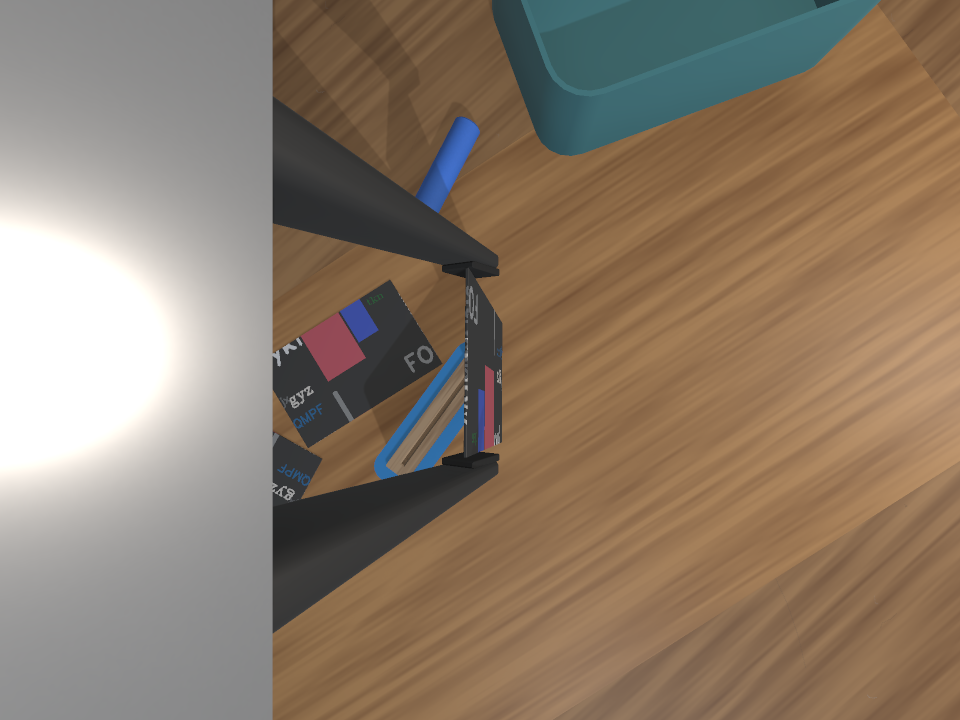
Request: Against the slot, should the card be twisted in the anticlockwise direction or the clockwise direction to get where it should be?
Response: clockwise
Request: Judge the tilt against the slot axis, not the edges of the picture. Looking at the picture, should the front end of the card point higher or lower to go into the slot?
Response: higher
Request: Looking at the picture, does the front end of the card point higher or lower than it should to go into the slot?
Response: lower
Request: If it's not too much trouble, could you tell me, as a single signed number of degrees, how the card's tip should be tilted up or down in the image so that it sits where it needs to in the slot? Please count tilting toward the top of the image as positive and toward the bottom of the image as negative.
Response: +4°
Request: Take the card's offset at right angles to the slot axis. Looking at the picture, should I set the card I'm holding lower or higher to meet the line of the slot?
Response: lower
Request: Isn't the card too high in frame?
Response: Yes
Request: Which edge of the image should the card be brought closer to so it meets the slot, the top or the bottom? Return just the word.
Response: bottom
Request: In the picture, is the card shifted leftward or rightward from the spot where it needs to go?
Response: It's shifted rightward.
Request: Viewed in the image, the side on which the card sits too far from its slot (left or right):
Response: Right
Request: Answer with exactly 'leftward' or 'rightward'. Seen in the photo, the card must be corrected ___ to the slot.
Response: leftward
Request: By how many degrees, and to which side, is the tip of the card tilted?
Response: 7° to the right
